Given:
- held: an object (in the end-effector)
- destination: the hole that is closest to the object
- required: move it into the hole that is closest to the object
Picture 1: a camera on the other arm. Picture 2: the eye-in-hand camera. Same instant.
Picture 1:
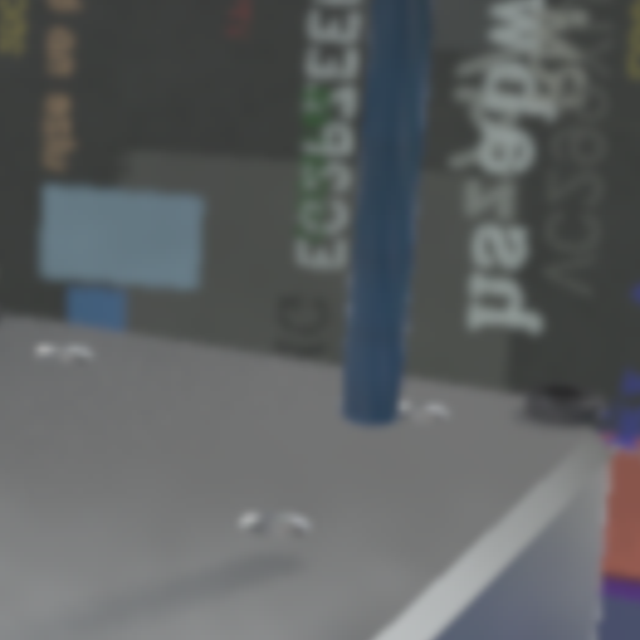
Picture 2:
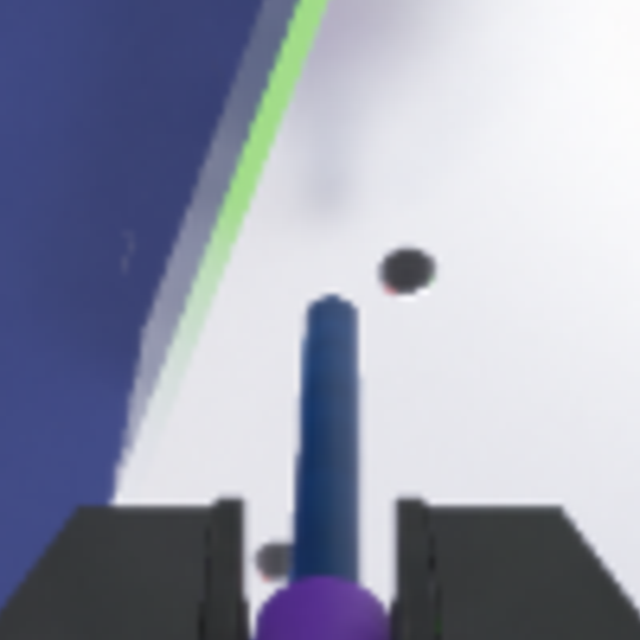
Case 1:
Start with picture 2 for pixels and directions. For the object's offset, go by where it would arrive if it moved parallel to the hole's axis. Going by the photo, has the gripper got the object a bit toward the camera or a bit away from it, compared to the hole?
A bit toward the camera, 1.9 mm.
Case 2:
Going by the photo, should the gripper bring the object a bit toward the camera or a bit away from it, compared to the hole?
A bit away from the camera, 1.9 mm.
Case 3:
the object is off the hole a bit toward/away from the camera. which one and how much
toward, 1.9 mm
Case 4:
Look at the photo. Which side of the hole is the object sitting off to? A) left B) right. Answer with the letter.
A
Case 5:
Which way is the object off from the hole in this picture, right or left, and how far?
Left, 6.3 mm
